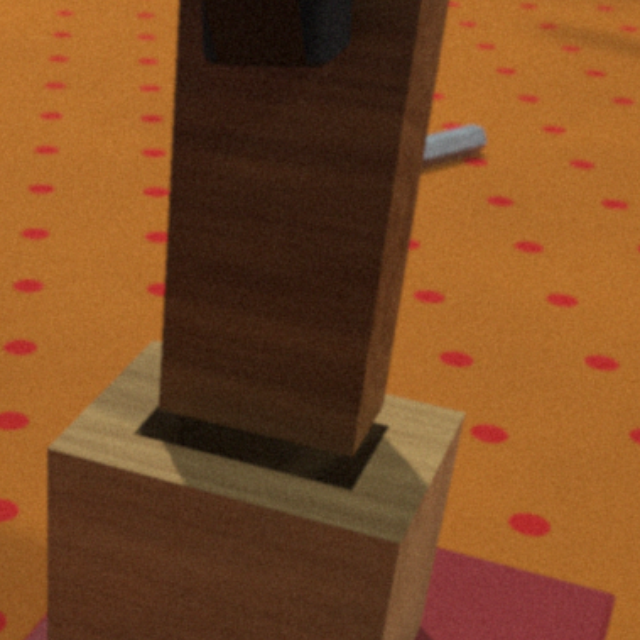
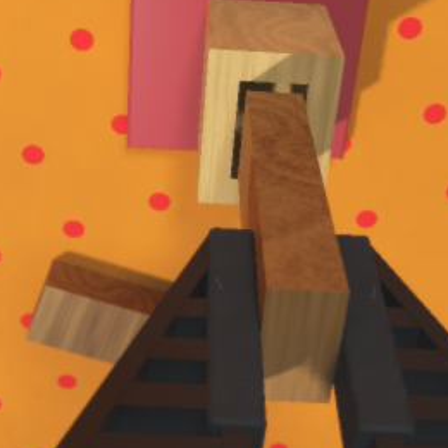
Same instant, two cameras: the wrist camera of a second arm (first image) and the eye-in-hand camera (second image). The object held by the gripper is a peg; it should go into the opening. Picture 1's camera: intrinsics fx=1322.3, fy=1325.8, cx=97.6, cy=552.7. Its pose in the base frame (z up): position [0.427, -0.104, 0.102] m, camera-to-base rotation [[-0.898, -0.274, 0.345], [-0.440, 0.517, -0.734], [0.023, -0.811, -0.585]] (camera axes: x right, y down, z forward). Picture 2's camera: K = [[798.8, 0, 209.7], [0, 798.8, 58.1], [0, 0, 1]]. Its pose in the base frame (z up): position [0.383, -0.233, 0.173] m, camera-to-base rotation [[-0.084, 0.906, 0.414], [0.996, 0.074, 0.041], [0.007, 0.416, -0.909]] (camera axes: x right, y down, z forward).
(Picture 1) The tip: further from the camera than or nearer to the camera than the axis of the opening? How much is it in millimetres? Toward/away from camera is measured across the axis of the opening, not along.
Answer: 0.1 mm nearer

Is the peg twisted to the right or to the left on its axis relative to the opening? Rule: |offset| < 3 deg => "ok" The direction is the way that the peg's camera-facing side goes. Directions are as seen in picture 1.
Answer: ok

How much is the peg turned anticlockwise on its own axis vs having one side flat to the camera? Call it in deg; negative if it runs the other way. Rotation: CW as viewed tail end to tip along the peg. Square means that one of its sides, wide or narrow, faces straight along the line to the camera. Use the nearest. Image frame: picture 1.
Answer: -16
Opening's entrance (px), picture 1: (262, 430)
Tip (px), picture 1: (271, 407)
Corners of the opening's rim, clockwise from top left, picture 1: (183, 376), (389, 425), (351, 490), (132, 434)
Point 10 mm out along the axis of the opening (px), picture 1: (272, 338)
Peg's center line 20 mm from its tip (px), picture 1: (292, 210)
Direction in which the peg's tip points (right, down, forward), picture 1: [-0.02, 0.81, 0.58]
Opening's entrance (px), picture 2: (268, 132)
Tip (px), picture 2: (269, 136)
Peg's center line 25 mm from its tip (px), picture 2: (280, 213)
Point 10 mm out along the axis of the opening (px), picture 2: (272, 159)
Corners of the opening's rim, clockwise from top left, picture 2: (239, 80), (308, 84), (295, 182), (230, 178)
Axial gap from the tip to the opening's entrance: 2.6 mm
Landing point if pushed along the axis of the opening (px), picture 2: (268, 130)
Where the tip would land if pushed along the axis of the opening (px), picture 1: (268, 431)
